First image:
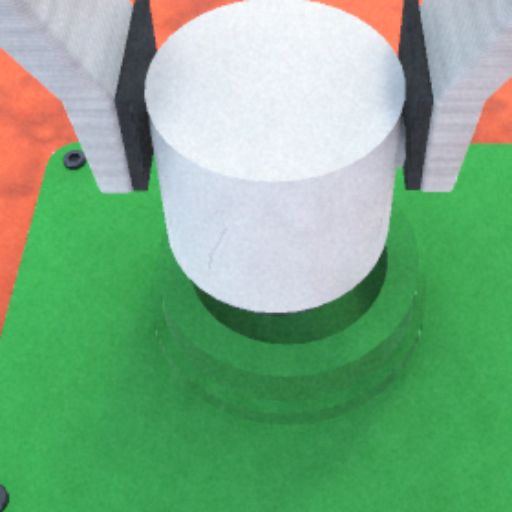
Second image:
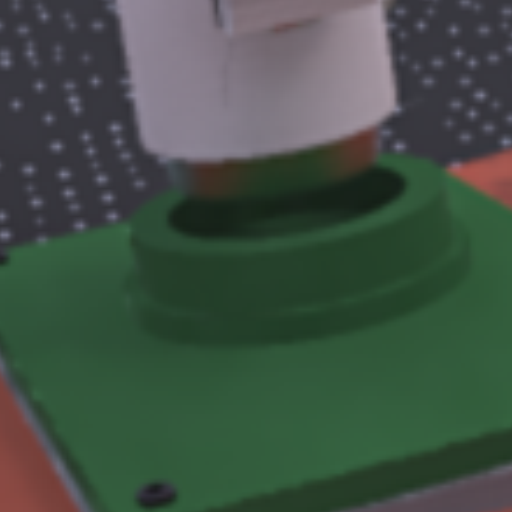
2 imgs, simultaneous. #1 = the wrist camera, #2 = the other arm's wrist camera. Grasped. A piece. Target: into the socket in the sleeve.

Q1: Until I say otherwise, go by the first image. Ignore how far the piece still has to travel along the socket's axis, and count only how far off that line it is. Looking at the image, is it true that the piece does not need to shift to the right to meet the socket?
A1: No
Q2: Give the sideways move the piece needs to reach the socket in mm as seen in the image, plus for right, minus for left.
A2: +1.5 mm
